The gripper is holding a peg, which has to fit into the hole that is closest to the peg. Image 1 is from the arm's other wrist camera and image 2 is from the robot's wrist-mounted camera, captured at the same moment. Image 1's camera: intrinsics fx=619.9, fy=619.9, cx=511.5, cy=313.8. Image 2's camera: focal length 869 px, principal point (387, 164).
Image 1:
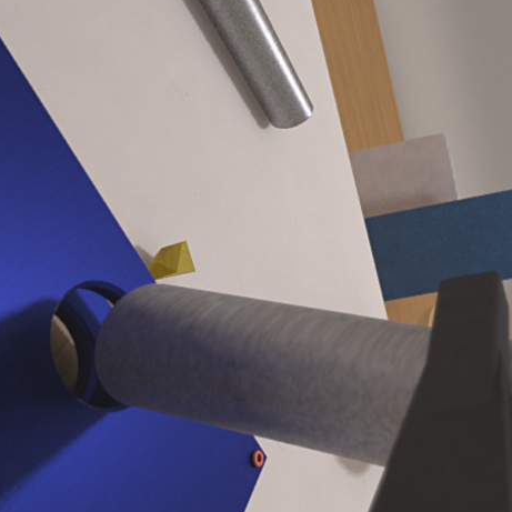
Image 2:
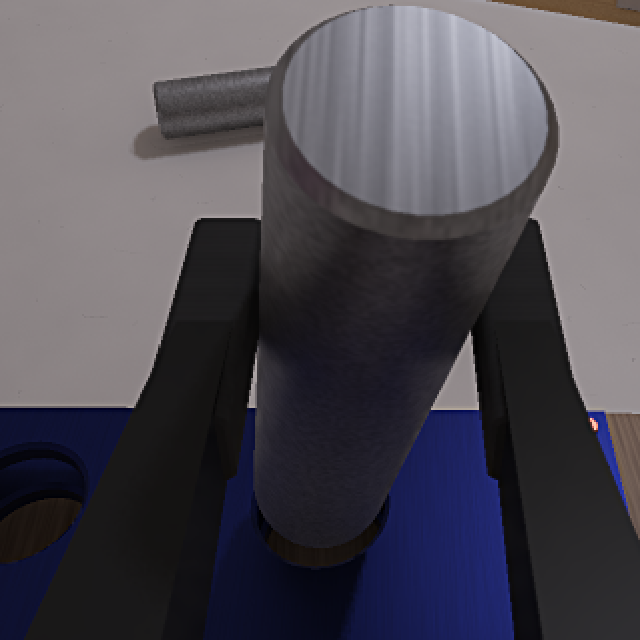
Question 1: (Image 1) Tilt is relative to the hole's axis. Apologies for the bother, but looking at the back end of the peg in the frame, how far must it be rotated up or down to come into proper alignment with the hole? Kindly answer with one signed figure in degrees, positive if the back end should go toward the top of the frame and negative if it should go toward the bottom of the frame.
+17°

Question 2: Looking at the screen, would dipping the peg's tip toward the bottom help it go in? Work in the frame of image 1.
Yes

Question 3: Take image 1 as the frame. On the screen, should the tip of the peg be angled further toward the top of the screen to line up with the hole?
No

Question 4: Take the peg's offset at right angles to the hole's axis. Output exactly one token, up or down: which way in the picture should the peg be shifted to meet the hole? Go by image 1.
up

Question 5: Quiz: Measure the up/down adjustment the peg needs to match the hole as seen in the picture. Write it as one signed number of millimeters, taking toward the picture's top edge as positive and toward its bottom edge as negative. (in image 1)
+1 mm

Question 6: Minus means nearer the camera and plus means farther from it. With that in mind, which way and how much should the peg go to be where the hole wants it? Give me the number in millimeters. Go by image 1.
+1 mm

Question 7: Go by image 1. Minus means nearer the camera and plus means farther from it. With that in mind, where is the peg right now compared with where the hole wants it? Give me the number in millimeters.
-1 mm

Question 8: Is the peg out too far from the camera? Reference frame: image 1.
No

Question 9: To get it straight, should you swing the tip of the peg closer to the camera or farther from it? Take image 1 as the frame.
closer

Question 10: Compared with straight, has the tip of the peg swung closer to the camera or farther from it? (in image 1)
farther

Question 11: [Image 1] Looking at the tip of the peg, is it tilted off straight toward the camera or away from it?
Away
